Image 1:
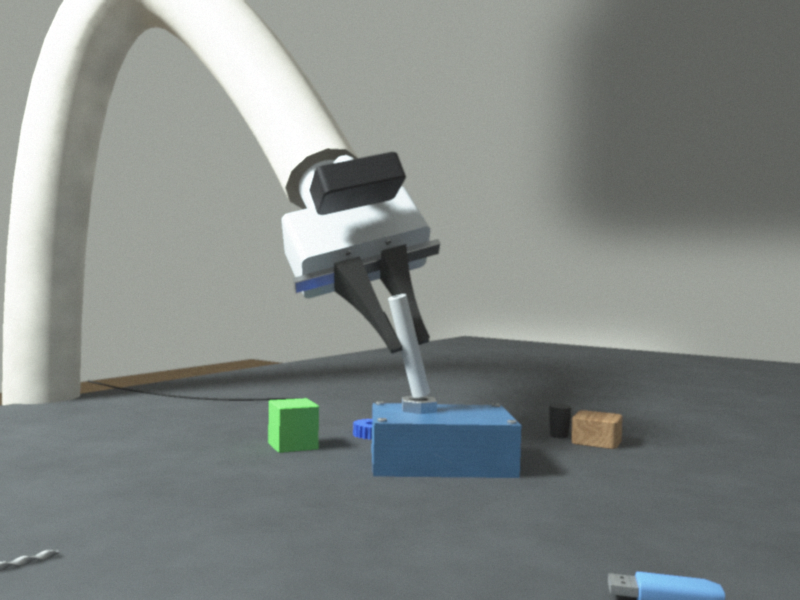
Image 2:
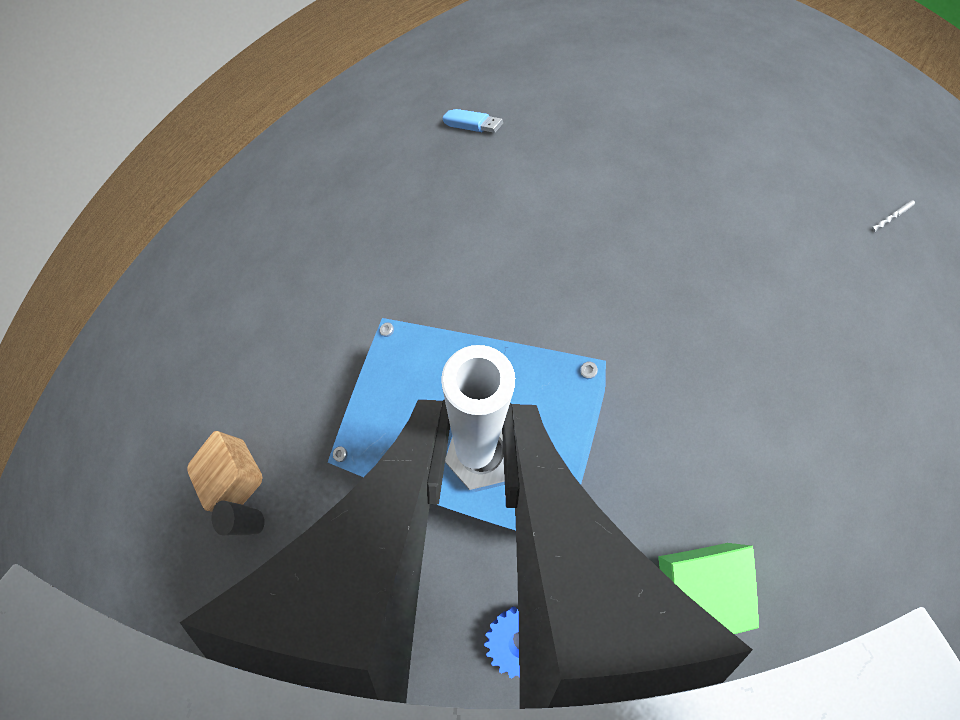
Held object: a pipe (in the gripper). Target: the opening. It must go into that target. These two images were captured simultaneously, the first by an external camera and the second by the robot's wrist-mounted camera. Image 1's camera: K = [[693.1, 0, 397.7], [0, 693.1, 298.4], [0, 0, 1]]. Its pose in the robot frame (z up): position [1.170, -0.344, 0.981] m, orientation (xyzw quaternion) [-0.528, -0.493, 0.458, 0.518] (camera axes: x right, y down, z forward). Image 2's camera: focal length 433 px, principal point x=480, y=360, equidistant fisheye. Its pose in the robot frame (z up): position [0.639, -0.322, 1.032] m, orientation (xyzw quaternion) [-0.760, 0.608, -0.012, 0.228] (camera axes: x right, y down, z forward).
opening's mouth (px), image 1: x=419, y=398
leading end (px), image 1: x=421, y=394
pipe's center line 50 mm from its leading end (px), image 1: x=405, y=331
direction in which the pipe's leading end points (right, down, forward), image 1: [0.24, 0.96, 0.13]
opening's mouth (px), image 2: x=481, y=451
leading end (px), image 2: x=475, y=449
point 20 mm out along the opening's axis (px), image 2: x=465, y=440
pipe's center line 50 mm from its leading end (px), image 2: x=476, y=414
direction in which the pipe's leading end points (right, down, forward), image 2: [-0.02, 0.37, 0.93]
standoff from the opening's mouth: 3.5 mm
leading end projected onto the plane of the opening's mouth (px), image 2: x=477, y=451
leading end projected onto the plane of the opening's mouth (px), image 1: x=421, y=398

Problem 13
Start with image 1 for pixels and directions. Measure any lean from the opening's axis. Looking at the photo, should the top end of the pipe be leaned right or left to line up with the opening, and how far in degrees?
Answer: Right, 15°

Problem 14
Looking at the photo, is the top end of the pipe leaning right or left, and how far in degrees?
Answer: Left, 15°

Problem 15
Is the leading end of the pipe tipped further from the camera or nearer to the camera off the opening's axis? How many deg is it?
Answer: further, 6°

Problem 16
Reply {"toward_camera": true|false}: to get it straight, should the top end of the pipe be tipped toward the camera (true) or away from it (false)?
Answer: {"toward_camera": false}

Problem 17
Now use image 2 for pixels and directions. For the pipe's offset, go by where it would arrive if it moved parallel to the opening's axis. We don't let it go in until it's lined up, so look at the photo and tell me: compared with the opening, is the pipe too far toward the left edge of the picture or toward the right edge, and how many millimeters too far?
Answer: Toward the left edge, 1.4 mm
